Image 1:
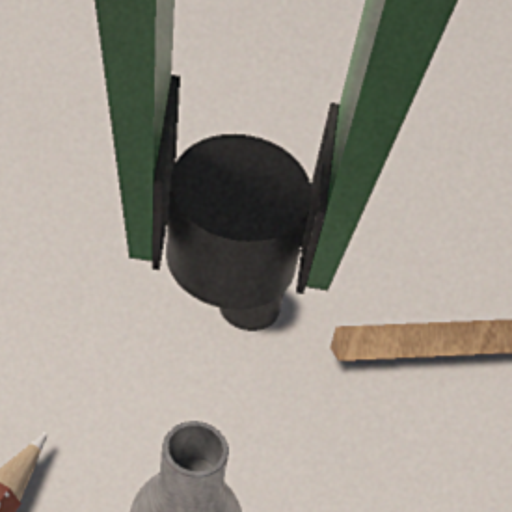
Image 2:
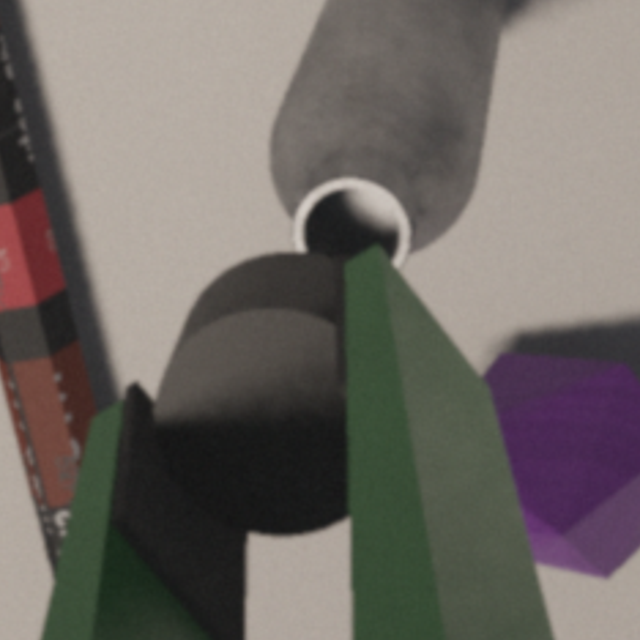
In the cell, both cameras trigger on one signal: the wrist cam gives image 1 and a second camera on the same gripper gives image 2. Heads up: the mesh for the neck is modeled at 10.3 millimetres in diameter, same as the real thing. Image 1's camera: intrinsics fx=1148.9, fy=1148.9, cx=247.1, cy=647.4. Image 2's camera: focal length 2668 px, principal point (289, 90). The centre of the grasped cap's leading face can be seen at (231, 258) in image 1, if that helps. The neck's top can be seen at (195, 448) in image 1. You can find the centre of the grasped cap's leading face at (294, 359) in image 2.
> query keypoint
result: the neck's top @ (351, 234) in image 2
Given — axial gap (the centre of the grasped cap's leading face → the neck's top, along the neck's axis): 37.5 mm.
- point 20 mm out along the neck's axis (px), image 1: (205, 365)
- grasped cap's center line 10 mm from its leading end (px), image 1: (240, 197)
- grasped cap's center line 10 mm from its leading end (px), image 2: (278, 414)
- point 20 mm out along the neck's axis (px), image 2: (327, 317)
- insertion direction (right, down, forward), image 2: [0.11, -0.27, 0.96]
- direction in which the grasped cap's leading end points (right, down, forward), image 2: [0.11, -0.27, 0.96]
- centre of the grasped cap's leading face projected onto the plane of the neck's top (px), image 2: (344, 196)
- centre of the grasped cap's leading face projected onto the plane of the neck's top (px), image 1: (207, 432)
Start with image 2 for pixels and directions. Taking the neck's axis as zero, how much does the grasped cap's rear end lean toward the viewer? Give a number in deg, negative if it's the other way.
0
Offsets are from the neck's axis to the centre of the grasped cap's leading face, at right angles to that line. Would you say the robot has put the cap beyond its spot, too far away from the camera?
No
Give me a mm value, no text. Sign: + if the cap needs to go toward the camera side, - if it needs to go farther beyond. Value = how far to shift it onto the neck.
-3
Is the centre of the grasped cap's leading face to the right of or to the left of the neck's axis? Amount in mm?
1 mm left
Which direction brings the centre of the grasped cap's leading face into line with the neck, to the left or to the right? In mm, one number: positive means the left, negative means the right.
-1
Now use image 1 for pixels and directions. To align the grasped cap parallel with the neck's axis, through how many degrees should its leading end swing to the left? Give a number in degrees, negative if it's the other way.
0
